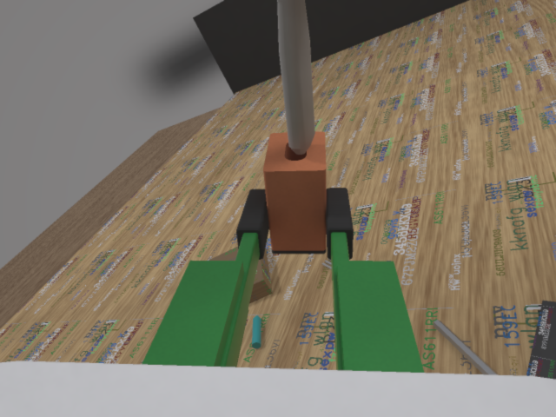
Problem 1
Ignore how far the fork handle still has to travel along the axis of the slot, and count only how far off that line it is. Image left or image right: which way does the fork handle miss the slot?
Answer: Image right

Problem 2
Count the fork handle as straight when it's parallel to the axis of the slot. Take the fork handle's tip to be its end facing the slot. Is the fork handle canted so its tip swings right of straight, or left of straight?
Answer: Right

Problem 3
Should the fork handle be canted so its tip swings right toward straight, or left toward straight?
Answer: Left

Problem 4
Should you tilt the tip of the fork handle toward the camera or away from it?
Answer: toward

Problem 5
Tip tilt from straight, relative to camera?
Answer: 3° away from the camera.

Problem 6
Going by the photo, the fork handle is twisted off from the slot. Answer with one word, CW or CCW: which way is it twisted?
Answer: CW
